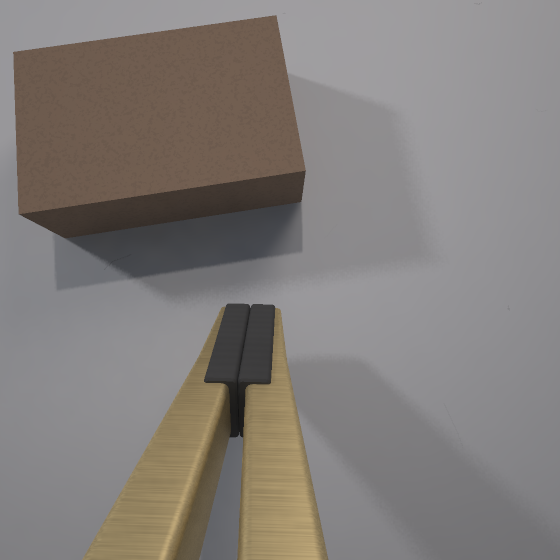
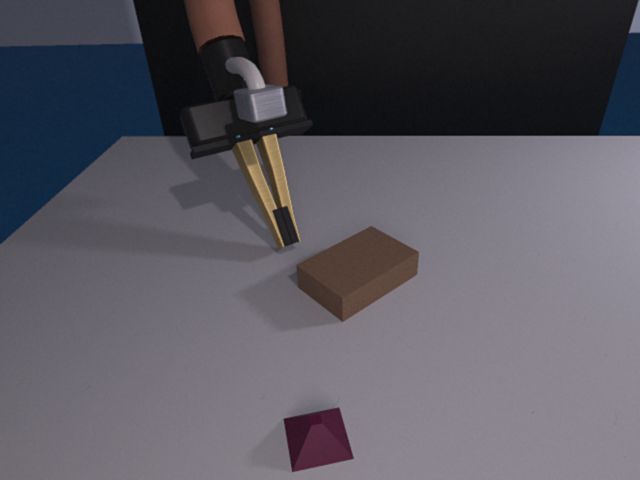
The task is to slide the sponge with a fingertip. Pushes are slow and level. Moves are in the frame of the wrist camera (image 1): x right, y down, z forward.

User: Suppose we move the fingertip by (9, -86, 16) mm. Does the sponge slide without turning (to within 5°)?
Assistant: No

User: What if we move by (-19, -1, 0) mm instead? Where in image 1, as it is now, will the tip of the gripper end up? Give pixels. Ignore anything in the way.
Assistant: (194, 326)
